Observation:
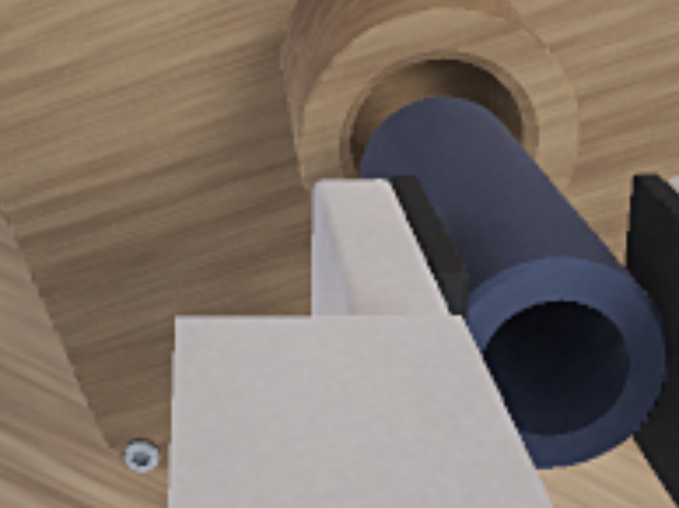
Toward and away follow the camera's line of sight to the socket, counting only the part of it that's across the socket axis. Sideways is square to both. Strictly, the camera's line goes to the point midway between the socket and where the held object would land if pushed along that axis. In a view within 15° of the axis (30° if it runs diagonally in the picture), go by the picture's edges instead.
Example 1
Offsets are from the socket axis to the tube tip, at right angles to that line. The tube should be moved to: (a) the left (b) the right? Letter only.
b
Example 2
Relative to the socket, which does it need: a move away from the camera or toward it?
away
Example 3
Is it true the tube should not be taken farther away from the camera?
No
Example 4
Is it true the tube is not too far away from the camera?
Yes
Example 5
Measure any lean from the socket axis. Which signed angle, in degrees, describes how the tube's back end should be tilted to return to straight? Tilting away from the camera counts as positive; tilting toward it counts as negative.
+4.5°
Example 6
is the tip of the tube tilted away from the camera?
yes
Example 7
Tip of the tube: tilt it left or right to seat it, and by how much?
Right by 2.7°
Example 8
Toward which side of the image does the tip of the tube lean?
Left
